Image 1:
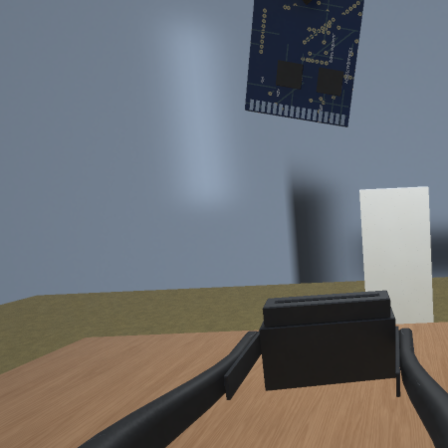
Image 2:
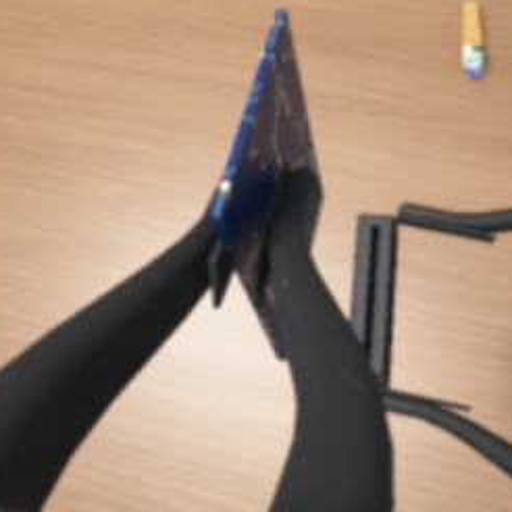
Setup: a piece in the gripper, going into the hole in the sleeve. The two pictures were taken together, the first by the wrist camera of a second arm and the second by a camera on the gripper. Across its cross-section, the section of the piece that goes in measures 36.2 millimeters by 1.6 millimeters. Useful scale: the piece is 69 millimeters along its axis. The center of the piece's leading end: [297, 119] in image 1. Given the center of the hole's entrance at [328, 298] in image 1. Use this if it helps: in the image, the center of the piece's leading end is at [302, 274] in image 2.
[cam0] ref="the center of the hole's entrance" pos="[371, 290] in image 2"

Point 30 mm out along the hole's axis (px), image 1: [323, 216]
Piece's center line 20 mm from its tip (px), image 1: [303, 59]
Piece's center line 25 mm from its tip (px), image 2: [288, 226]
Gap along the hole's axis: 64 mm
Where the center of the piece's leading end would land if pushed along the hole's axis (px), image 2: [327, 315]
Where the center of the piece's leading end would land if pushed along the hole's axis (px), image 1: [309, 289]
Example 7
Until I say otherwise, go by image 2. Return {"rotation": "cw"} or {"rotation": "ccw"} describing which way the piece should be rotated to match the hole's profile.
{"rotation": "ccw"}
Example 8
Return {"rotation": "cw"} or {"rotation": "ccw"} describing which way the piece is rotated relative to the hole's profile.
{"rotation": "cw"}
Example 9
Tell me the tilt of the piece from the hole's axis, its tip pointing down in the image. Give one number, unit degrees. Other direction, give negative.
+10
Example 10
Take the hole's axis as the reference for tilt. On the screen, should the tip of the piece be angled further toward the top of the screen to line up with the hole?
Yes
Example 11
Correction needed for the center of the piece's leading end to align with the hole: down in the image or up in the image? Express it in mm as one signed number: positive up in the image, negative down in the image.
+7
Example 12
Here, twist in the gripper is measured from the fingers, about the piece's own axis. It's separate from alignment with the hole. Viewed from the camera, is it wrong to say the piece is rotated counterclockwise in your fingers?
Yes
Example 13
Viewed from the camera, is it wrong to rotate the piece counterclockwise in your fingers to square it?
No
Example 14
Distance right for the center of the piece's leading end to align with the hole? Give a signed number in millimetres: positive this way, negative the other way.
+12
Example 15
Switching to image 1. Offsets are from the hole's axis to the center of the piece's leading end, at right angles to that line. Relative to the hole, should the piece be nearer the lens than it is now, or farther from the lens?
Nearer
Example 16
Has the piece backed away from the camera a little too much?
Yes
